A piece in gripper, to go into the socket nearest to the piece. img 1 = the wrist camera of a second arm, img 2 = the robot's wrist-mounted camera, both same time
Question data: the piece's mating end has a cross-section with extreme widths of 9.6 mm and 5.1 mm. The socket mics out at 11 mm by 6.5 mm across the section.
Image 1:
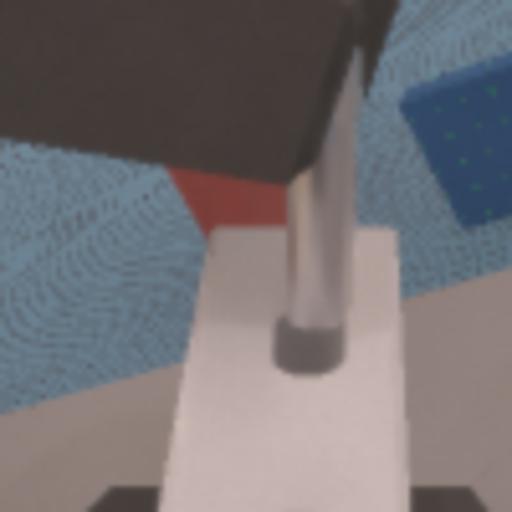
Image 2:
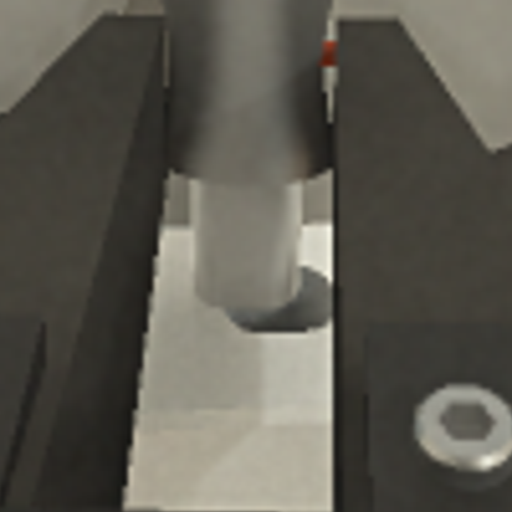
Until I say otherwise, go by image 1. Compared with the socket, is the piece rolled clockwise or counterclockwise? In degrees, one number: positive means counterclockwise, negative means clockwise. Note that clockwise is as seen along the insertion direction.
-11
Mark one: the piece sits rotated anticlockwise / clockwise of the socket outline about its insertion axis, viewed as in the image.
clockwise
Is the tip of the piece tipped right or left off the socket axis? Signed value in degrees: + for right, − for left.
-1
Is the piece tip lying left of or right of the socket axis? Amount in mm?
Right, 1 mm
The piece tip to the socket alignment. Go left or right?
Left
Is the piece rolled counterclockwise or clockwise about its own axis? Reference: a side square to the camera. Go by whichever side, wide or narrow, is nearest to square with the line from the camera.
Clockwise
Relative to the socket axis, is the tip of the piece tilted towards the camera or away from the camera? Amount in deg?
Towards, 11°
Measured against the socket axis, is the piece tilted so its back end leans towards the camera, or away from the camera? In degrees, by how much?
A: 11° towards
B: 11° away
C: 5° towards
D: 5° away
B
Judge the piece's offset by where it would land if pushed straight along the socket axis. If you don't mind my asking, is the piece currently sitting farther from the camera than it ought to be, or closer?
farther
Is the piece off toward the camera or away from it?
away
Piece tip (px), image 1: (320, 312)
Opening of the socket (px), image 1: (309, 341)
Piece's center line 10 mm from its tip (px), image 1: (321, 206)
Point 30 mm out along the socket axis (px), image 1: (304, 28)
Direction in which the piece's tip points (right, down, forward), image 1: [-0.02, 0.98, 0.19]
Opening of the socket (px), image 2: (279, 298)
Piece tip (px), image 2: (246, 284)
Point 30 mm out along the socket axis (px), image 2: (357, 80)
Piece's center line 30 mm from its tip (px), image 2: (247, 62)
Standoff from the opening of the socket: 1 mm
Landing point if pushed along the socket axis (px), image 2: (244, 290)
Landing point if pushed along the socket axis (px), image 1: (320, 321)
